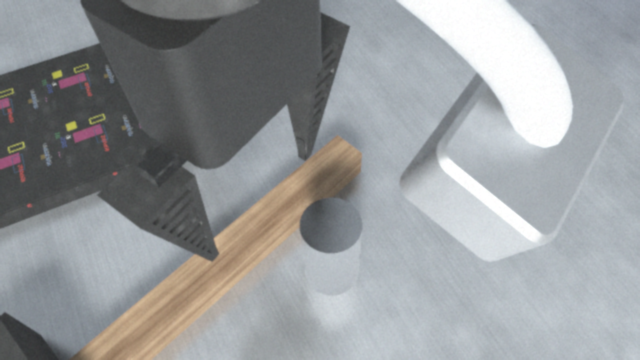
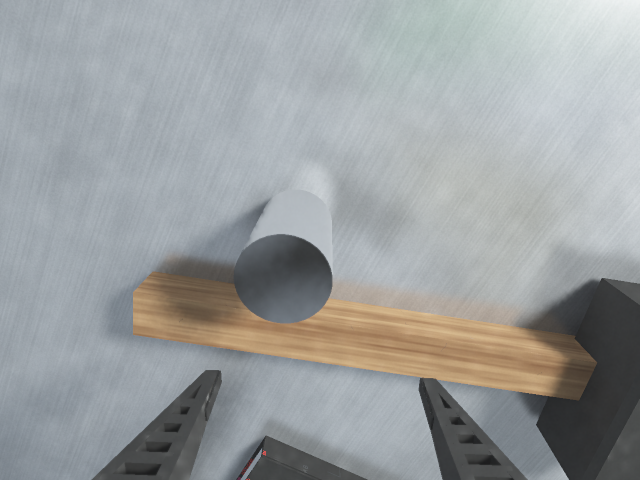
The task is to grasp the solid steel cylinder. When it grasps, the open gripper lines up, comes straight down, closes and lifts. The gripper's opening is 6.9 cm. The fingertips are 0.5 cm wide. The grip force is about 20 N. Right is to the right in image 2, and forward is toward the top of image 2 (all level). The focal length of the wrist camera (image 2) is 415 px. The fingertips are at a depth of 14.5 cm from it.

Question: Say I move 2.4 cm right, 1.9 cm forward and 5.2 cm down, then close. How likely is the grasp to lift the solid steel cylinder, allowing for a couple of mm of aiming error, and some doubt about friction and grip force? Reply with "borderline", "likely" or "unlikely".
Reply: unlikely

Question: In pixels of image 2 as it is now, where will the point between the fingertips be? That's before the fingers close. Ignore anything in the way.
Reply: (376, 269)
